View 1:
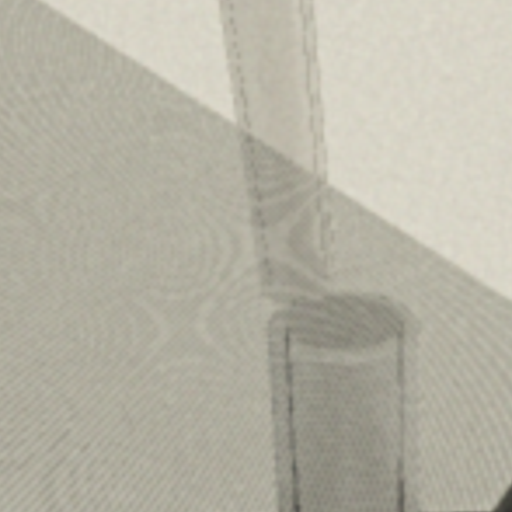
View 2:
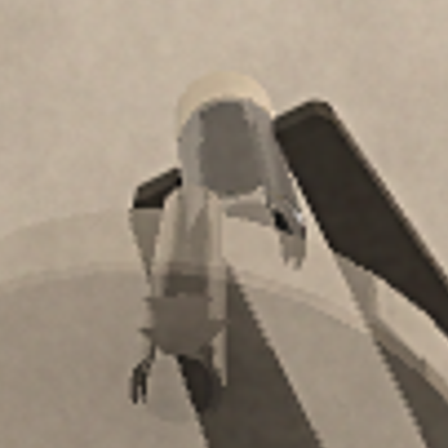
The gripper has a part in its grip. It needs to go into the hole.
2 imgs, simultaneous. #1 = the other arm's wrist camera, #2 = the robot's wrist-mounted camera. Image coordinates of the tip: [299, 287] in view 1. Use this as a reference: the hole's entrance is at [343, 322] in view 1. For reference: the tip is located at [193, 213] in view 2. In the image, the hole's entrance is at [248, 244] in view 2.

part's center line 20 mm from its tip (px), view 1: [271, 51]
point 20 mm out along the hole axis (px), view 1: [336, 84]
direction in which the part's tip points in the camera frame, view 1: [0.05, 0.83, 0.56]
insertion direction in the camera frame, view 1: [-0.01, 0.81, 0.59]
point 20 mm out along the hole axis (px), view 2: [262, 313]
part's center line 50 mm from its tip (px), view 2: [175, 403]
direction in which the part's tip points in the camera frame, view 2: [-0.01, -0.47, 0.88]
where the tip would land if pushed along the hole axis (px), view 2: [193, 212]
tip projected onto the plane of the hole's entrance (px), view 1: [299, 291]
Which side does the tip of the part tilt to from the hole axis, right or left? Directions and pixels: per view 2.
right
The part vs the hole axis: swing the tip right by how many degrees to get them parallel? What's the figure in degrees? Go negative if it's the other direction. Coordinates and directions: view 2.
-4.2
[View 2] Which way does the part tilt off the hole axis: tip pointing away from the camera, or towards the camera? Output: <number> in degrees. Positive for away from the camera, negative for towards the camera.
+1.1
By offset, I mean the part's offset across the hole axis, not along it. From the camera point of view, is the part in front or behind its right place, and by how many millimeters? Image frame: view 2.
In front, 4.5 mm
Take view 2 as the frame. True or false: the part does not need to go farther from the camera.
False
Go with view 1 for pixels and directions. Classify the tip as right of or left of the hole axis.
left
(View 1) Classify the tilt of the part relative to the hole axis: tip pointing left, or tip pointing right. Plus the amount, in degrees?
right, 3.6 deg
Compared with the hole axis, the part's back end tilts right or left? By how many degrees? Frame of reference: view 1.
left, 3.6 deg
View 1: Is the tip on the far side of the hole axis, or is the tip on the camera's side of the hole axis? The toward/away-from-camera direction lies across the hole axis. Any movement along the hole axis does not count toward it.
far side
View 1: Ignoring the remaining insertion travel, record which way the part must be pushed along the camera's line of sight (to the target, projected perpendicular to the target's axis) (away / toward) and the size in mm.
Toward, 5.9 mm
